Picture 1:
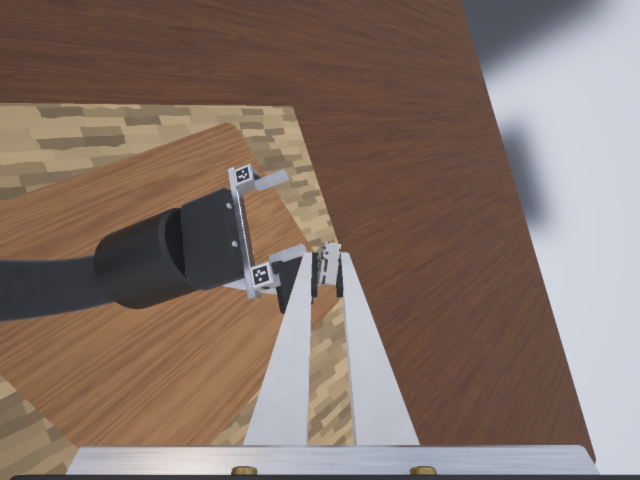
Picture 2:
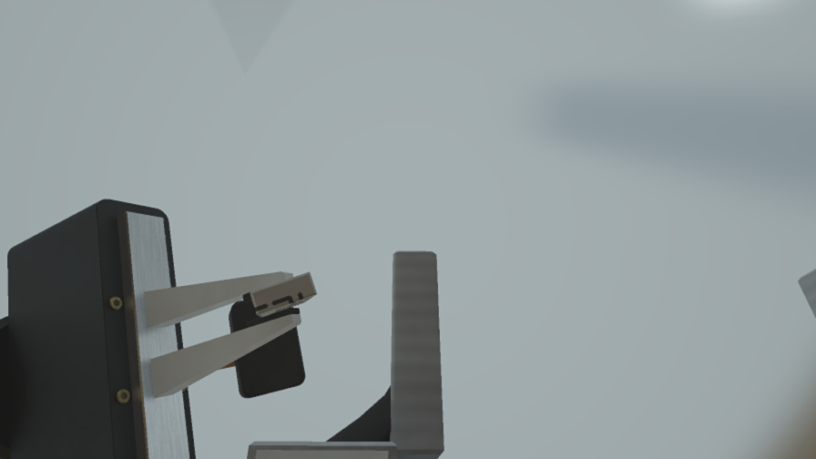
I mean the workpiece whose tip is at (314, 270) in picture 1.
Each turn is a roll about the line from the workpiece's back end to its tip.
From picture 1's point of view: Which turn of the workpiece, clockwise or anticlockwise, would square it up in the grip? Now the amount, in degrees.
anticlockwise, 8°

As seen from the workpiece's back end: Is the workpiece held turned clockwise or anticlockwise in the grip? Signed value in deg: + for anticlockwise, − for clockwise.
-8
